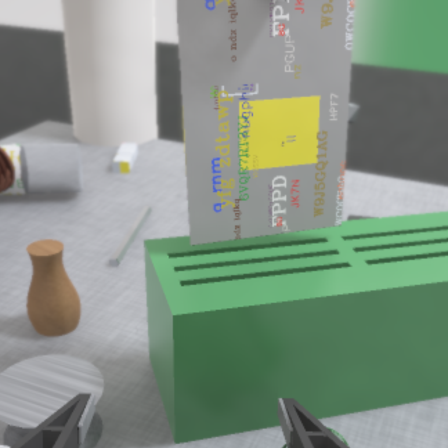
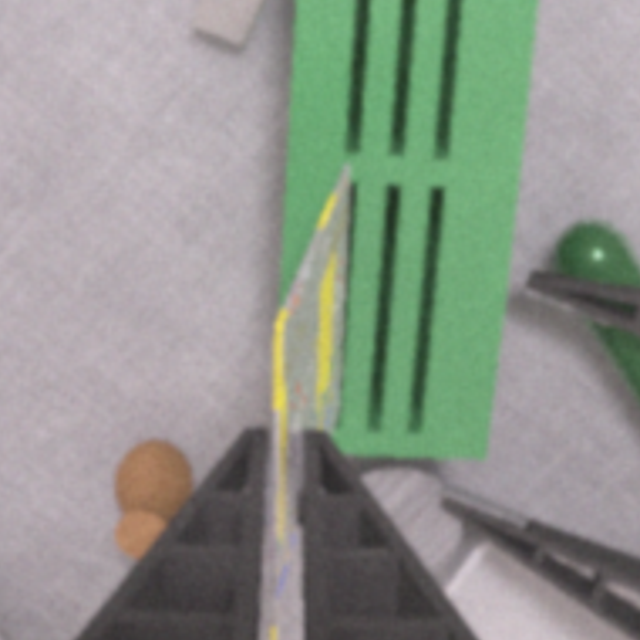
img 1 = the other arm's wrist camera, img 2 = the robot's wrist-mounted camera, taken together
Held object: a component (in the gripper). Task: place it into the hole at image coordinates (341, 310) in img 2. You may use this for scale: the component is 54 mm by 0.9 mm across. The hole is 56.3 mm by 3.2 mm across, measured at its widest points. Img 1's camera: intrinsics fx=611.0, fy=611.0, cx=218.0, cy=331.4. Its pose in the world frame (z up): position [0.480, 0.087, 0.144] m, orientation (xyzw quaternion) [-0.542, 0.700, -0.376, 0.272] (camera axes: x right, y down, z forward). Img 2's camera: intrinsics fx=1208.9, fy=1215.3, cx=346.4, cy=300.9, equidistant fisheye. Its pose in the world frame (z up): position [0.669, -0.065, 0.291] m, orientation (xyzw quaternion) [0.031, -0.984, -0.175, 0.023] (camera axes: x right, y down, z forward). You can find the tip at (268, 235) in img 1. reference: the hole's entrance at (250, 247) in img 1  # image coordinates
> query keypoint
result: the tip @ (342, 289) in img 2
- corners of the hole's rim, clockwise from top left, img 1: (167, 253), (325, 237), (328, 241), (169, 257)
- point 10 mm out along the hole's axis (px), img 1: (252, 220)
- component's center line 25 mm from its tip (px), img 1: (268, 159)
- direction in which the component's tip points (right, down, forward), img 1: [0.03, 0.89, 0.46]
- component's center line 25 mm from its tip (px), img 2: (327, 335)
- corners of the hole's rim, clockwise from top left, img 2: (342, 181), (358, 182), (339, 430), (325, 429)
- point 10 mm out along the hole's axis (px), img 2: (342, 327)
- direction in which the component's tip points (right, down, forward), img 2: [0.11, -0.36, 0.93]
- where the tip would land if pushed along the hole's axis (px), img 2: (342, 283)
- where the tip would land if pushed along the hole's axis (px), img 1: (267, 245)
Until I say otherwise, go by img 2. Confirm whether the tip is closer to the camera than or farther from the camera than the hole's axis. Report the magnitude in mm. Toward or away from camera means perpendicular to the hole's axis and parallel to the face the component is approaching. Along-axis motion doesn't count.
6.1 mm closer
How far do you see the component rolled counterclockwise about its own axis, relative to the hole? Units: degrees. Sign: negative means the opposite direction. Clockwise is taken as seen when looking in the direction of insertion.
1
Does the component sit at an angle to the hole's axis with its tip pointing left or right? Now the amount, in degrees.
8° right
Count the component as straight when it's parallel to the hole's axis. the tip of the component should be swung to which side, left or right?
left
